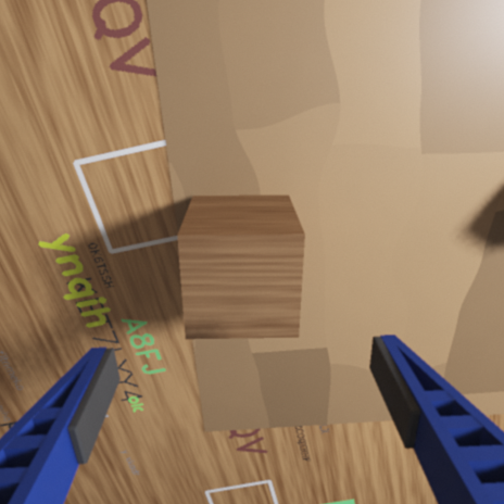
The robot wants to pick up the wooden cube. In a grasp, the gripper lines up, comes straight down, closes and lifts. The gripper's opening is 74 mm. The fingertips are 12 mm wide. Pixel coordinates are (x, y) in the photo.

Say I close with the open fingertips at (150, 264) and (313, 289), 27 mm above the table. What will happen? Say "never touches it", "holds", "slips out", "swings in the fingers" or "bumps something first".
holds
